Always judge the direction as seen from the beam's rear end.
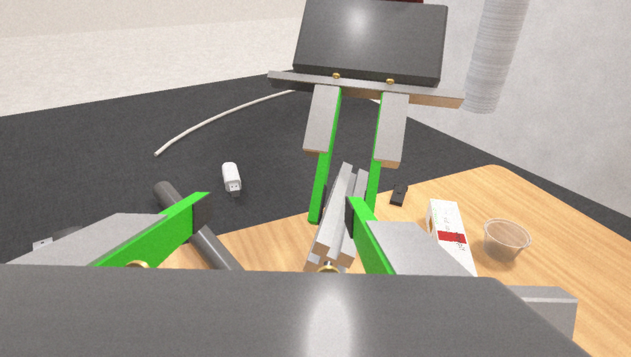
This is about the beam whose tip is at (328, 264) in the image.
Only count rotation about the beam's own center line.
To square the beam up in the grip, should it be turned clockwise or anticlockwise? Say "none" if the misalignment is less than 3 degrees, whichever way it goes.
Clockwise
